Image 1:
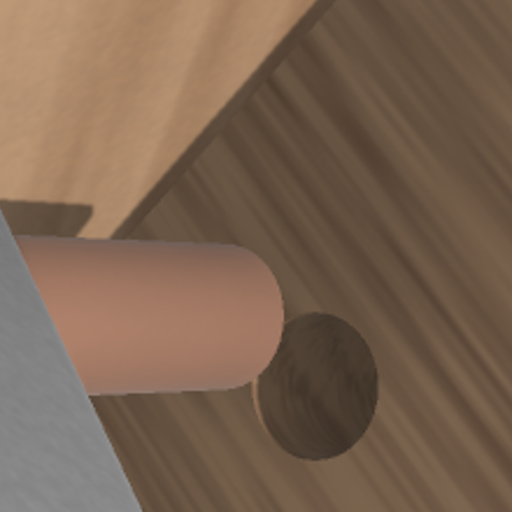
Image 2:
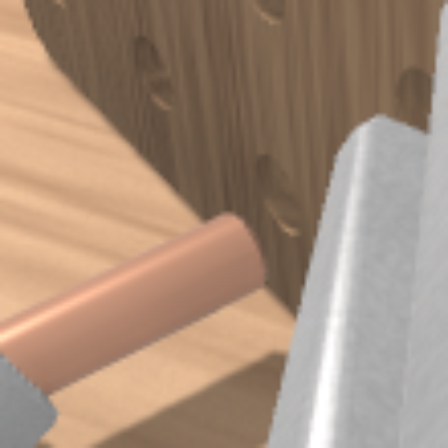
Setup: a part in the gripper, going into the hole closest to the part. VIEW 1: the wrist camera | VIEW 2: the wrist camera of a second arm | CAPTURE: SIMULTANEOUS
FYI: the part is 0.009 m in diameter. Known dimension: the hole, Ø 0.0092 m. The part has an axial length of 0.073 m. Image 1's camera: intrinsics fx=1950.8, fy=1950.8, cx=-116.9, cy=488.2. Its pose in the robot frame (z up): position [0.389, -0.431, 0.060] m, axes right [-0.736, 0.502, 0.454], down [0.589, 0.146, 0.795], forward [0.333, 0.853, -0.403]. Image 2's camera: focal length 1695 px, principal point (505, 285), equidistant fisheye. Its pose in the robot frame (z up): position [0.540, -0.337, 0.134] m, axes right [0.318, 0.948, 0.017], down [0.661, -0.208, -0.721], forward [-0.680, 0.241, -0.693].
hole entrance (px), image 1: (313, 386)
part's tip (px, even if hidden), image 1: (230, 317)
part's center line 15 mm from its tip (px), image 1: (71, 317)
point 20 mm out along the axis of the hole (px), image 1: (108, 395)
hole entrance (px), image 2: (278, 194)
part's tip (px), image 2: (249, 248)
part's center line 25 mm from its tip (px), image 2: (42, 349)
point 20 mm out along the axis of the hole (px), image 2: (113, 274)
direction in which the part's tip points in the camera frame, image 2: [0.79, -0.42, 0.46]
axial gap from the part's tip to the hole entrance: 4.1 mm
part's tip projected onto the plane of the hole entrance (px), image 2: (281, 232)
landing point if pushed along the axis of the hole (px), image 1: (268, 317)

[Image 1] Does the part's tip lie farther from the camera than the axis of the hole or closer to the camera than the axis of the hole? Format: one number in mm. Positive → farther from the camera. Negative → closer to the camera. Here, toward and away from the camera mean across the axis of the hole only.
3.3

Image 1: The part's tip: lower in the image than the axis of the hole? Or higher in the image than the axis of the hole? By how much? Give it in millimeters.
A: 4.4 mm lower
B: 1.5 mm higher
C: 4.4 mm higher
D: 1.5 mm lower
C

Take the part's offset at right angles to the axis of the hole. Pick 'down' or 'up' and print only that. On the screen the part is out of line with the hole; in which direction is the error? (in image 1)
up

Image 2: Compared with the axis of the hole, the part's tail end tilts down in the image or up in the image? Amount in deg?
0 deg

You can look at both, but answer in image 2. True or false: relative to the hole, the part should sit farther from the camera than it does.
False

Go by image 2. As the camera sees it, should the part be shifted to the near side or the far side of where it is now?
the near side
